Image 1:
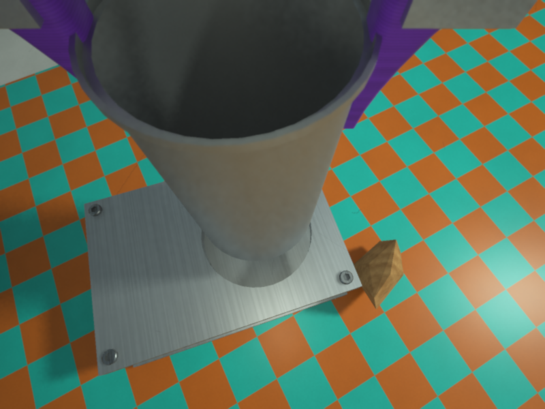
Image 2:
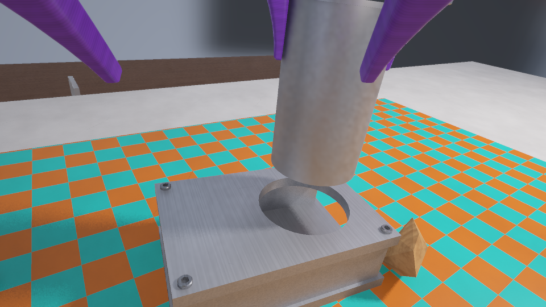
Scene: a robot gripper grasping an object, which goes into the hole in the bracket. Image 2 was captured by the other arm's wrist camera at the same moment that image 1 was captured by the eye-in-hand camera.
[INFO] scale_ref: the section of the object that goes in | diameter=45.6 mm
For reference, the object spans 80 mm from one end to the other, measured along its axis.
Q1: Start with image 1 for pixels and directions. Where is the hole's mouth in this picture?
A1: (256,230)
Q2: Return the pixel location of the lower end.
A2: (256,205)
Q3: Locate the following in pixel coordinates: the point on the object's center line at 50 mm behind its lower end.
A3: (244,128)
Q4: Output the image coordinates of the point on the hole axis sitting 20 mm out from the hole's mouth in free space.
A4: (253,216)
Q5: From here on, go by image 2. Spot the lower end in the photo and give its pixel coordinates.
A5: (312,162)
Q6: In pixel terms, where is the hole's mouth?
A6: (304,202)
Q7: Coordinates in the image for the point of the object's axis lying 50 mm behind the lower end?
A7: (330,70)
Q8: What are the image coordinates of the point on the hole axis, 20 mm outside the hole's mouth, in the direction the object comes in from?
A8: (309,173)
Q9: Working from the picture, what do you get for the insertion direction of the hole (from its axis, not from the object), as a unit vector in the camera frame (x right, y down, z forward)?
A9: [-0.11, 0.87, 0.47]
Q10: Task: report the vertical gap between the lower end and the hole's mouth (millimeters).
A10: 25 mm
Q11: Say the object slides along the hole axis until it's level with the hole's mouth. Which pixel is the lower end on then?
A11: (305,199)
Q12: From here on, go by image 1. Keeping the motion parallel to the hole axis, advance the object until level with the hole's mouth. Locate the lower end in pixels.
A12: (259,224)
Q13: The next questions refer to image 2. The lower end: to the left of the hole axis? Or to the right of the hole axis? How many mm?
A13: 0 mm
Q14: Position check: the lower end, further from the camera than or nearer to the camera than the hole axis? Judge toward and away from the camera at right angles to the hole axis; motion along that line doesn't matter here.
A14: Further
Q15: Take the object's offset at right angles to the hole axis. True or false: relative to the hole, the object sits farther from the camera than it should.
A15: True
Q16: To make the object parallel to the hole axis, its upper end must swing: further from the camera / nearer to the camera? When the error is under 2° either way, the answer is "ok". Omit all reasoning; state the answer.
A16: ok
